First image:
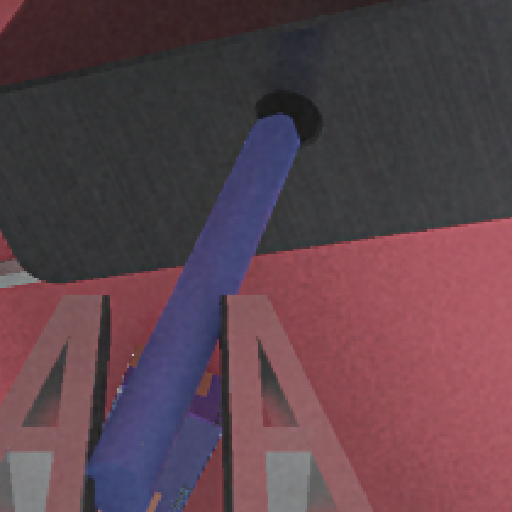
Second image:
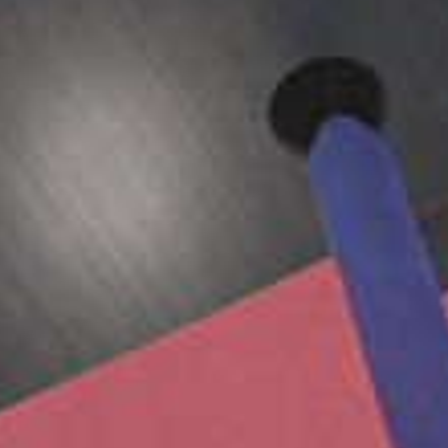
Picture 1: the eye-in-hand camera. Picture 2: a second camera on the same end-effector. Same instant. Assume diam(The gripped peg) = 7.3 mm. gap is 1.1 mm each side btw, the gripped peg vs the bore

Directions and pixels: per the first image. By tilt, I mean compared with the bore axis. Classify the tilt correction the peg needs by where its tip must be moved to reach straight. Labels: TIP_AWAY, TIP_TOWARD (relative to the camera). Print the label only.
TIP_TOWARD
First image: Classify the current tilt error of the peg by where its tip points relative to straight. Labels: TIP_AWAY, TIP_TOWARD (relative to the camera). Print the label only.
TIP_AWAY
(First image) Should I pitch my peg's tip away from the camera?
No.
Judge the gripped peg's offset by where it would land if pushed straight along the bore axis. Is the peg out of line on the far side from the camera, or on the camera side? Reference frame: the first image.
On the camera side, 0.8 mm.
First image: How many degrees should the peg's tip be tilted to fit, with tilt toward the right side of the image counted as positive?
-3.6°
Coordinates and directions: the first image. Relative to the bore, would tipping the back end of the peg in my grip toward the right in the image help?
Yes
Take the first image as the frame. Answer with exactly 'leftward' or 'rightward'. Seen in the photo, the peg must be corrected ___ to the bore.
rightward
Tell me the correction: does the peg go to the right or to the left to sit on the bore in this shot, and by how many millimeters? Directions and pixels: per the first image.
To the right, 0.6 millimeters
